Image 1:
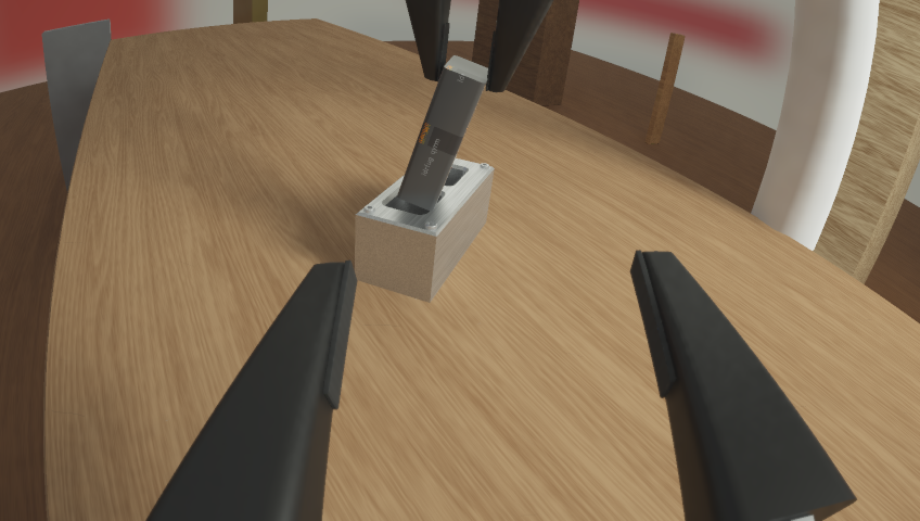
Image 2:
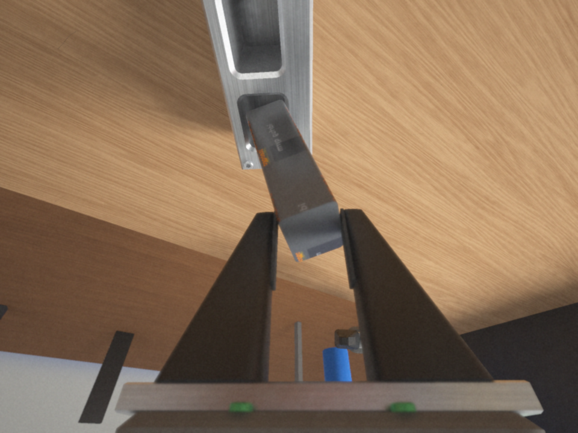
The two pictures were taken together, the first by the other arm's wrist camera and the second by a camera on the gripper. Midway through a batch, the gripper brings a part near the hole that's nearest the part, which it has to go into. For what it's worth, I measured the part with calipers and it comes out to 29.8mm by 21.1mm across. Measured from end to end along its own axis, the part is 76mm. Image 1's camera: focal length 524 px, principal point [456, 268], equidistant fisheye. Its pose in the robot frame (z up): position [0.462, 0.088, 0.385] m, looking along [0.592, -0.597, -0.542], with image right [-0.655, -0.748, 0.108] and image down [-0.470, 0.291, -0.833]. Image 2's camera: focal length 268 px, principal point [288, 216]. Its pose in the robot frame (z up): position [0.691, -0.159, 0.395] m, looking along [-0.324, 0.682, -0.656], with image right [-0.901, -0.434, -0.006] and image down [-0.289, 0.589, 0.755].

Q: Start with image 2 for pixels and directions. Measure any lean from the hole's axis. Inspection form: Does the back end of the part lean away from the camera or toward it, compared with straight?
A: The back end leans 3° toward the camera.
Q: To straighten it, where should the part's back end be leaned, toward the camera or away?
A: It should be leaned away from the camera.
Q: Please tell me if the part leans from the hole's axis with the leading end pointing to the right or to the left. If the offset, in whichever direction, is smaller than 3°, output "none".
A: left
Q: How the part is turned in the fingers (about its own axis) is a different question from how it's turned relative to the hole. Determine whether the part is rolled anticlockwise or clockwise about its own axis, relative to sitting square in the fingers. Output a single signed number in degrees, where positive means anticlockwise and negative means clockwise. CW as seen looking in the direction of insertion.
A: 11
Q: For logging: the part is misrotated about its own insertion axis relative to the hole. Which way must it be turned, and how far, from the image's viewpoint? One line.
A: clockwise 11 degrees
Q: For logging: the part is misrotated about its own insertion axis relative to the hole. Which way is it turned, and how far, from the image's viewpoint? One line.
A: counterclockwise 11 degrees
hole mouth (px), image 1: [414, 197]
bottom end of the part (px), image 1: [420, 192]
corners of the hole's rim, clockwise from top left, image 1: [383, 204], [407, 183], [443, 192], [422, 214]
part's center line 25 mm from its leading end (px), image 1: [435, 154]
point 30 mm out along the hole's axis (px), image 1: [418, 148]
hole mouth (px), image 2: [265, 125]
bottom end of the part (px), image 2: [271, 130]
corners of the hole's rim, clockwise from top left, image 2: [239, 98], [284, 95], [288, 148], [249, 149]
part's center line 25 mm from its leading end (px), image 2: [282, 156]
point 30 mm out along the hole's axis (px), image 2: [261, 157]
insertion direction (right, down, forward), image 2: [0.01, -0.75, 0.66]
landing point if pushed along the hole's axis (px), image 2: [272, 125]
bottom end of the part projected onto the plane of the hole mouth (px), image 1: [420, 199]
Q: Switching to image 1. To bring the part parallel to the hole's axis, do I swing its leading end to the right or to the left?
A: right
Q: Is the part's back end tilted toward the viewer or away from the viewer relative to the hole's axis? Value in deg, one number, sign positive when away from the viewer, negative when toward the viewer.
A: -6
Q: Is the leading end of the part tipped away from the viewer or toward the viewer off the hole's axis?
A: away
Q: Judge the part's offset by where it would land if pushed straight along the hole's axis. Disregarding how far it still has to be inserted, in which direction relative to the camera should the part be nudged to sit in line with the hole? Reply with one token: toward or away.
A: away
